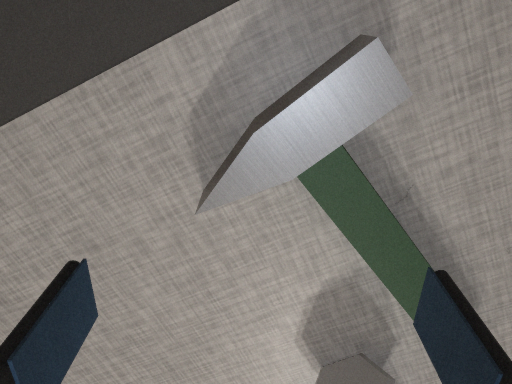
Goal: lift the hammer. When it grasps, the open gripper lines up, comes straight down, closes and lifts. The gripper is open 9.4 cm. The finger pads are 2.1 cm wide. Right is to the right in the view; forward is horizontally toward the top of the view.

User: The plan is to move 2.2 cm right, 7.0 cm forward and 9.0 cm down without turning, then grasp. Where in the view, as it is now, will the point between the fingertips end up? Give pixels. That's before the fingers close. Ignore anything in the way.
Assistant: [310, 20]

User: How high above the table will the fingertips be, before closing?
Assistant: 0.7 cm

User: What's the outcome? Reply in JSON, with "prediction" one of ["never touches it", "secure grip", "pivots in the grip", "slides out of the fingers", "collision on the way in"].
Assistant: {"prediction": "slides out of the fingers"}
